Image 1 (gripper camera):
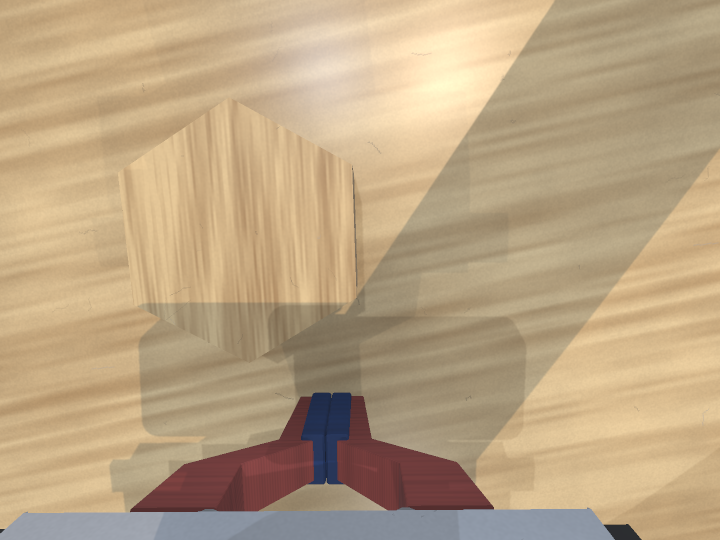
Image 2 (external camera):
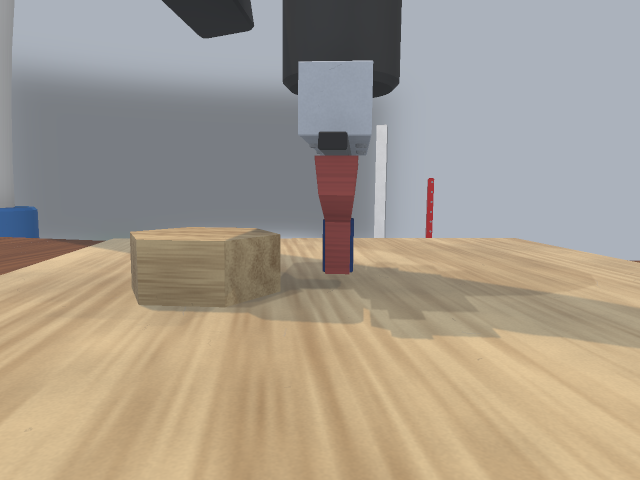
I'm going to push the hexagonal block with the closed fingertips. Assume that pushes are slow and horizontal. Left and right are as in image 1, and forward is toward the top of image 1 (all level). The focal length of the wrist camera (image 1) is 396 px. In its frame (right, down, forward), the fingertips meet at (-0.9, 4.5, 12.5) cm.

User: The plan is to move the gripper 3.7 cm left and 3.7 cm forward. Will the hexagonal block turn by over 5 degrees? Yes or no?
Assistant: Yes

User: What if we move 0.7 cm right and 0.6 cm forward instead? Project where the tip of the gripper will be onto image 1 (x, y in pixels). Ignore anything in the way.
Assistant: (355, 395)
